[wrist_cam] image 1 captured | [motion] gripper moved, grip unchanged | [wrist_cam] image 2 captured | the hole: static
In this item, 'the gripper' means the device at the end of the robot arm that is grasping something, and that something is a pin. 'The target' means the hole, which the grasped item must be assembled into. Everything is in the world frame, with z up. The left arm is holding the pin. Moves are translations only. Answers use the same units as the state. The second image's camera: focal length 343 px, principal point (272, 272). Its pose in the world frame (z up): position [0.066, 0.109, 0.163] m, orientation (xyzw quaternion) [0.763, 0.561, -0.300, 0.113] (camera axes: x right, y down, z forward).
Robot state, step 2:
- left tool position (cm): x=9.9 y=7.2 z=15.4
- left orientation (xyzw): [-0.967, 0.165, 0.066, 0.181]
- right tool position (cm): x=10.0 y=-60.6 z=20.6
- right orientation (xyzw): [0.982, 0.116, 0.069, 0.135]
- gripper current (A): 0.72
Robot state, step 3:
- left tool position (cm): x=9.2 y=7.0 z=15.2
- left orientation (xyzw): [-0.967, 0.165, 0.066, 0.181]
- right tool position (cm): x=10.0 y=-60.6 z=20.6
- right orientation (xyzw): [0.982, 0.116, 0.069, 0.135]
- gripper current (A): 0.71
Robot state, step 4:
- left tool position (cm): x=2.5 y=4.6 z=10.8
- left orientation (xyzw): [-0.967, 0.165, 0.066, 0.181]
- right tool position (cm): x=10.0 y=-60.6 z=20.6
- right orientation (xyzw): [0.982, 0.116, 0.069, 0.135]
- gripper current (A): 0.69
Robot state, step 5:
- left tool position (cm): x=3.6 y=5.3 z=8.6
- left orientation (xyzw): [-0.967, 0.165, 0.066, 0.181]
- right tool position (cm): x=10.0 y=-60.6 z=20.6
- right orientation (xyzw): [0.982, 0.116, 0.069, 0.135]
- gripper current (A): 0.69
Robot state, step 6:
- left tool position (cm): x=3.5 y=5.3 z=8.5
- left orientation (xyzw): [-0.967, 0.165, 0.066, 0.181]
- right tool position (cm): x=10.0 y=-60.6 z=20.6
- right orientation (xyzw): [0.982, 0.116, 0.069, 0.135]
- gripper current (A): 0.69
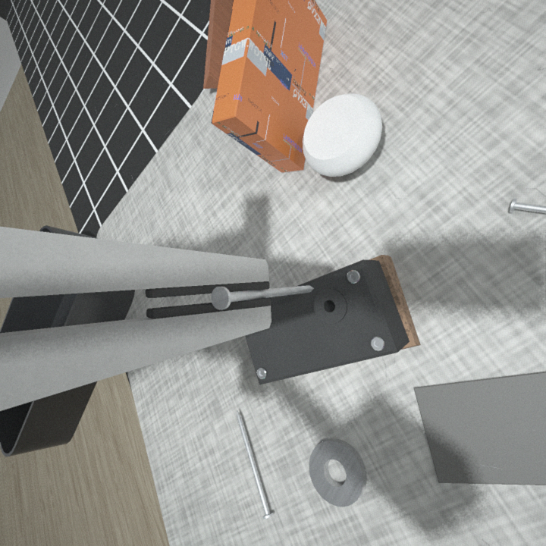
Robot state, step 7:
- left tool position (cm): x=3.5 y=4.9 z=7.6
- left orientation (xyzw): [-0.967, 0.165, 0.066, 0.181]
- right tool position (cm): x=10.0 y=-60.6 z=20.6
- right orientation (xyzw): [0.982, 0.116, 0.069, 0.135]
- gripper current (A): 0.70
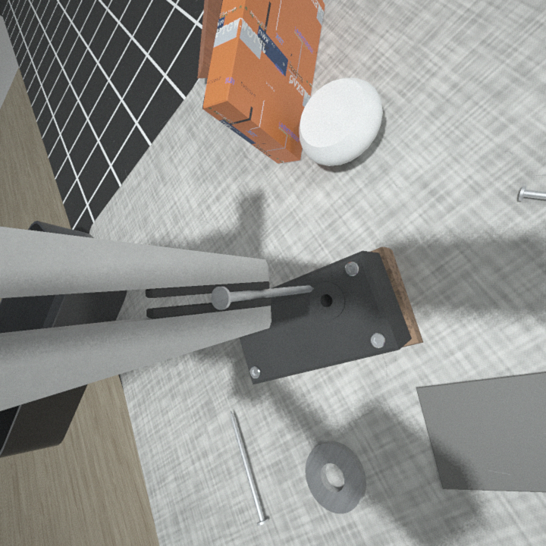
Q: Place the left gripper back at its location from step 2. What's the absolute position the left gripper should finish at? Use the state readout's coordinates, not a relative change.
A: x=9.9 y=7.2 z=15.4

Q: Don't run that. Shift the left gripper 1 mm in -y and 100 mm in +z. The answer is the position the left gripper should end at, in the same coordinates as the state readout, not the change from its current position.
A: x=3.5 y=4.8 z=17.6

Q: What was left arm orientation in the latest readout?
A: [-0.967, 0.165, 0.066, 0.181]

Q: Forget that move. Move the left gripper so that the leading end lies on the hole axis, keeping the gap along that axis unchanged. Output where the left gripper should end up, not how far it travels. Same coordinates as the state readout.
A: x=4.1 y=5.3 z=7.5
